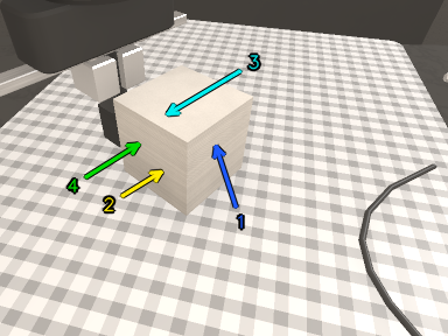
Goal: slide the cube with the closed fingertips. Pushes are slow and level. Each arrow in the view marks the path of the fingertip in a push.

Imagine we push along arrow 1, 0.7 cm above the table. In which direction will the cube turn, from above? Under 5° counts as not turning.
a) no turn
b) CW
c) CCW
c
